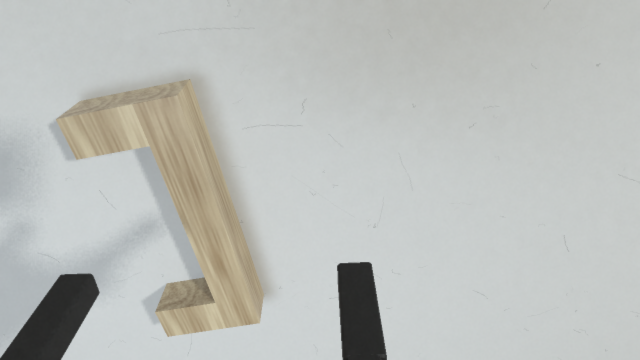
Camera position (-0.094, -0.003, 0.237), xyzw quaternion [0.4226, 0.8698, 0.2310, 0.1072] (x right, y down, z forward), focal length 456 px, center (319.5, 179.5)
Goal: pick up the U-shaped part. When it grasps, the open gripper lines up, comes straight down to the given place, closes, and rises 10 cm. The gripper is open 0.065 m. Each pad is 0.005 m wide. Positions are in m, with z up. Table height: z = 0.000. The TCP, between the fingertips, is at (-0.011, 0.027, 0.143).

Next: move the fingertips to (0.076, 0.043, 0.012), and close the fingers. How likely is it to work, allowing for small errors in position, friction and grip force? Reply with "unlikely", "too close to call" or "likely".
likely
